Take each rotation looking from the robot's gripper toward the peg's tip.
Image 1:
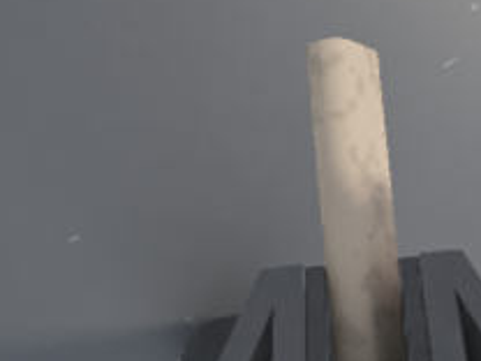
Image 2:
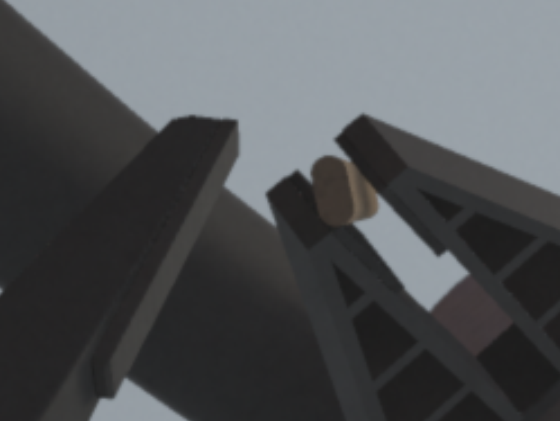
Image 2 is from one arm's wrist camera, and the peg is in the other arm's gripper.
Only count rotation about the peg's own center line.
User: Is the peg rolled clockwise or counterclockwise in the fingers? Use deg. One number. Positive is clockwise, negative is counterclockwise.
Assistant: -27.9

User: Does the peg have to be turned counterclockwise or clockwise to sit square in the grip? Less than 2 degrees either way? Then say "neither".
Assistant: Clockwise
